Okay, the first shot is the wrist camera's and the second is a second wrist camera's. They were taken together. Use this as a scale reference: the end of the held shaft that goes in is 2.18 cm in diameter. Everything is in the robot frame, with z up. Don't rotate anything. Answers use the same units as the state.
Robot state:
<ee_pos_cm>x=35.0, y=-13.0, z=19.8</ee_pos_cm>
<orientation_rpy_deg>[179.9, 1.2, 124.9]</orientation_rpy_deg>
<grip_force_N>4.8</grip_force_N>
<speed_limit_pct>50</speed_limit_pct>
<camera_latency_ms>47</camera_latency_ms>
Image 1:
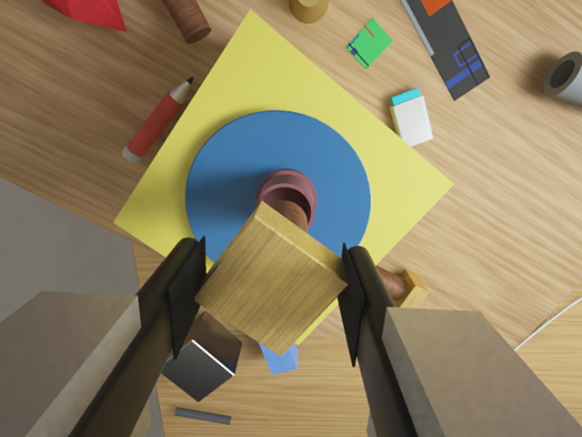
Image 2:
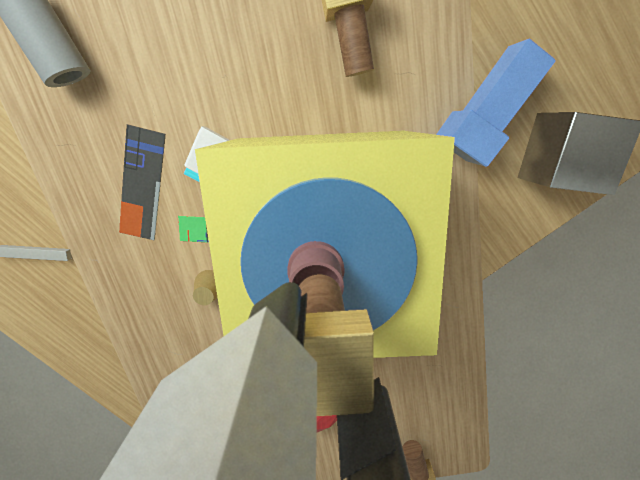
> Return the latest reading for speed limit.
50%
